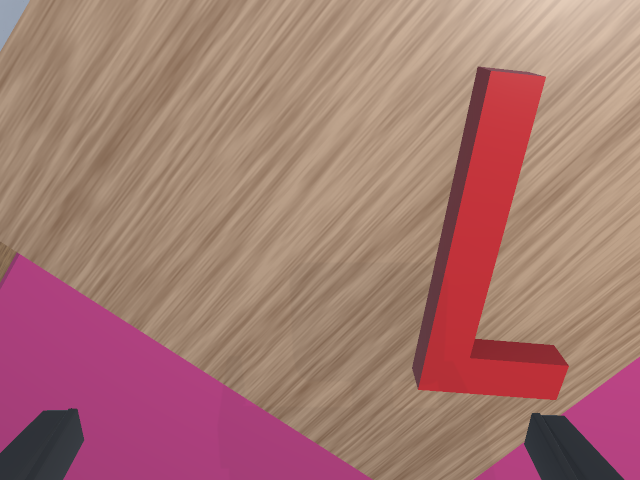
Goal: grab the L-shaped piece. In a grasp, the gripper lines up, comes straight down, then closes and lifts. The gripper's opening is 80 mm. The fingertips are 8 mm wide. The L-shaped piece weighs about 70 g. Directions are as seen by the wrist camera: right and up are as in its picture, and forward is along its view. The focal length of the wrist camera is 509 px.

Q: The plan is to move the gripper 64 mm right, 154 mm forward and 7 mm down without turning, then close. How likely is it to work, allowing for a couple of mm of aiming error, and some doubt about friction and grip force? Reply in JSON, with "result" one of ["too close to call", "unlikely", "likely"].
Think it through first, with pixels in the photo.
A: Open fingertips: (365, 322) and (530, 324)
Their height above the table: 14 mm
Way in: clear.
The fingers overlap it by 3 mm from their tips.
Width at the pads: 22 mm
Once gripped, the pads press on it about 5° from head-on.
Weight: about 70 g
Center of mass: (478, 279), 24 mm horizontally from the middle of where it's gripped
The pads can hold that.
Answer: {"result": "likely"}
